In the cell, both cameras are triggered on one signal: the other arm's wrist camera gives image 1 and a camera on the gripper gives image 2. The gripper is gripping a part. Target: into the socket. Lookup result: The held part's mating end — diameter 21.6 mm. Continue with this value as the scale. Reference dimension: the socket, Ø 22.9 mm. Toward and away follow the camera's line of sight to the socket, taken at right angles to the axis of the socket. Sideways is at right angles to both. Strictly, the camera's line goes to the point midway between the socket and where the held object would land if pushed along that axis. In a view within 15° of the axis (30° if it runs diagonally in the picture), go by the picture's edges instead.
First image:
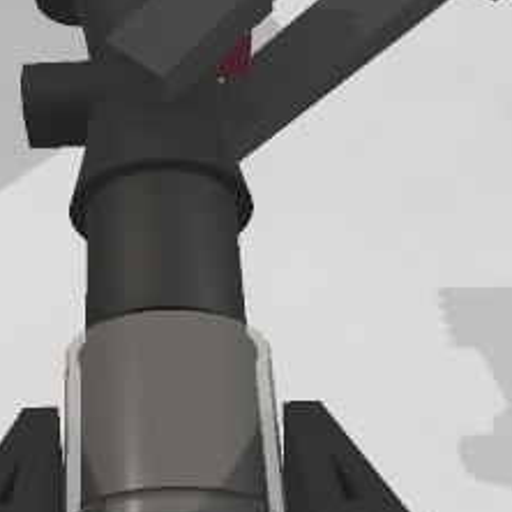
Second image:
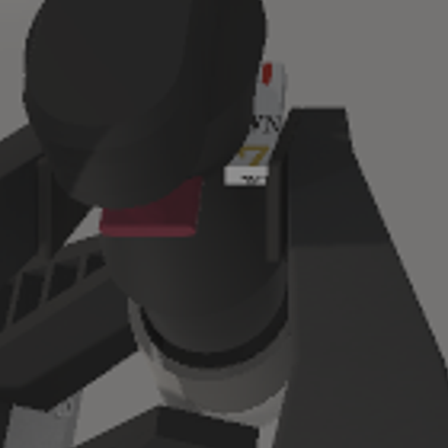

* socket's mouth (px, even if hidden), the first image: x=167, y=358
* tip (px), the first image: x=166, y=342
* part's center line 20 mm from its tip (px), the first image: x=160, y=216
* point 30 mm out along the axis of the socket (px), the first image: x=158, y=172
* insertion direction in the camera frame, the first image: [-0.01, 0.82, -0.58]
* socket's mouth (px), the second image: x=218, y=287
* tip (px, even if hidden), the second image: x=216, y=281
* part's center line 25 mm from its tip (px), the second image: x=194, y=205
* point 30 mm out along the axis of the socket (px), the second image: x=191, y=196
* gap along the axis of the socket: 2.3 mm
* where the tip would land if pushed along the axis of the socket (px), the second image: x=218, y=287
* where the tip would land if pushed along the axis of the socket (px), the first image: x=167, y=358
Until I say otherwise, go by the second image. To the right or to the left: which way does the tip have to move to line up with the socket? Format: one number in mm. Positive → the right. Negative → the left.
0.0
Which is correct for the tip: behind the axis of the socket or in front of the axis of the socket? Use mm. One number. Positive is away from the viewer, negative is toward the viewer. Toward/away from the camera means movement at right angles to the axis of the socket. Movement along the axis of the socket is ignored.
0.0
